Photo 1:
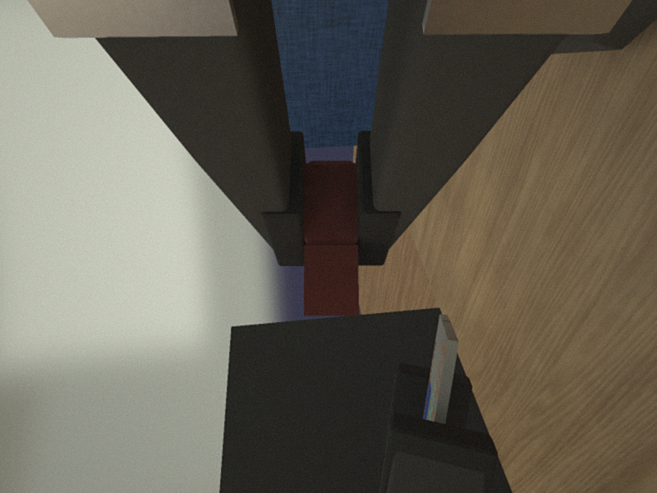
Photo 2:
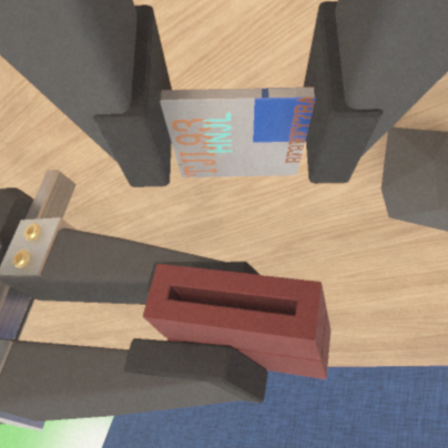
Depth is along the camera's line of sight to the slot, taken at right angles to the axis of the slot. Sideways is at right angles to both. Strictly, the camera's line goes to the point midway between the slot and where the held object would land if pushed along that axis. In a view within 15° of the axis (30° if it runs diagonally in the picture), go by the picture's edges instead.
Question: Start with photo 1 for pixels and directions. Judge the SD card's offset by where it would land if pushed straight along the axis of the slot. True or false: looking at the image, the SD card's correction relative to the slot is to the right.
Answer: False
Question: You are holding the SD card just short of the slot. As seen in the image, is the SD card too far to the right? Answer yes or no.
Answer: Yes
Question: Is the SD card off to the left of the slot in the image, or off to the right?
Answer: It's off to the right.
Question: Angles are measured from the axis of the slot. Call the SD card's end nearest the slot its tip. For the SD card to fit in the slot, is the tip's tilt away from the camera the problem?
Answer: No
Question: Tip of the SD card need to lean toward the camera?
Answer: No
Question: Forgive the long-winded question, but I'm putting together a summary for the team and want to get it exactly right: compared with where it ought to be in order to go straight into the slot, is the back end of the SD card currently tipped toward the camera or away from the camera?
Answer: Away
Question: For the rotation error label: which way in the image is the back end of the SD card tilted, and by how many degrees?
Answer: Left, 10.0°
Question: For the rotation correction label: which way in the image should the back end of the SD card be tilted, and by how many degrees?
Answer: Right, 10.0°
